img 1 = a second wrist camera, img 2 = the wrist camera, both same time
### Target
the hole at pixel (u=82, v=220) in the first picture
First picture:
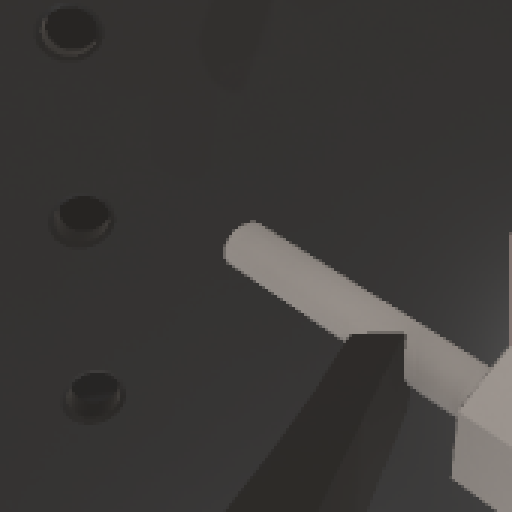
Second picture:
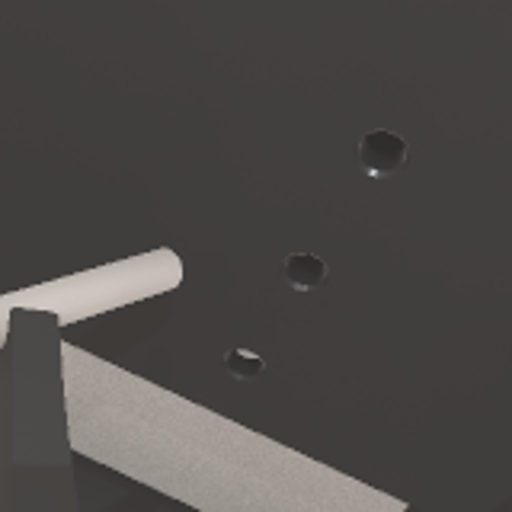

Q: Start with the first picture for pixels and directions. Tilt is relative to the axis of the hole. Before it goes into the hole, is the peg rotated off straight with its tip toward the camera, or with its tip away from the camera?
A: It's rotated with its tip toward the camera.

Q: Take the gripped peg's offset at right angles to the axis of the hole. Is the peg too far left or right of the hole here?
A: right

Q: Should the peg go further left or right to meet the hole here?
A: left

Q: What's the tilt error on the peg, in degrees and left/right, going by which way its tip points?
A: 32° left

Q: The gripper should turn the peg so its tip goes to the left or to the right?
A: So the tip goes to the right.
